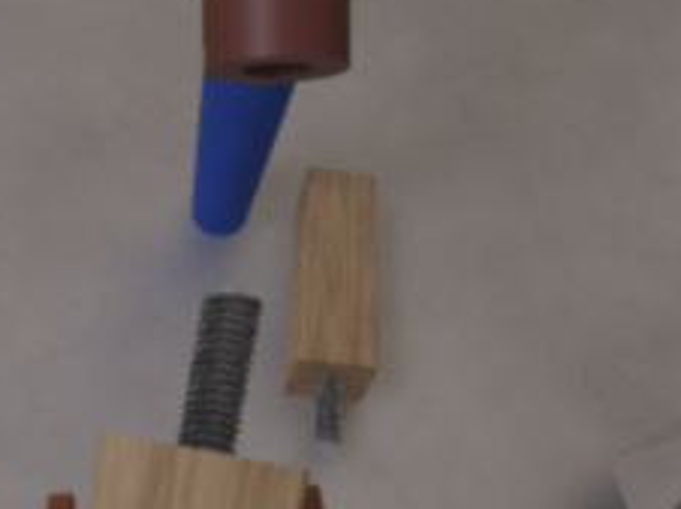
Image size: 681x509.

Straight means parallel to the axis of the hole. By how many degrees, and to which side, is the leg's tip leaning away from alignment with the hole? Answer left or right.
11 degrees, right
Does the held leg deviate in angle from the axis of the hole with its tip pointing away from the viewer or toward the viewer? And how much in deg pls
15° away
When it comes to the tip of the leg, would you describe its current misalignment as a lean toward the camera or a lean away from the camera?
Away
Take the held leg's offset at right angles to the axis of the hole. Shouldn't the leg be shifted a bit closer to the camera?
No
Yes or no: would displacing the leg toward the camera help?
No
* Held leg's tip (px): (233, 297)
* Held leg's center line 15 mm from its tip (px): (212, 414)
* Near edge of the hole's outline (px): (277, 63)
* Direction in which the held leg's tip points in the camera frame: [0.18, -0.98, 0.11]
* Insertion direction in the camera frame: [-0.03, -0.99, -0.14]
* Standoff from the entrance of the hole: 28.7 mm
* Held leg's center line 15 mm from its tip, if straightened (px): (236, 417)
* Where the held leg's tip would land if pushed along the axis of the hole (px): (227, 59)
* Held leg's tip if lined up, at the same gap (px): (282, 297)
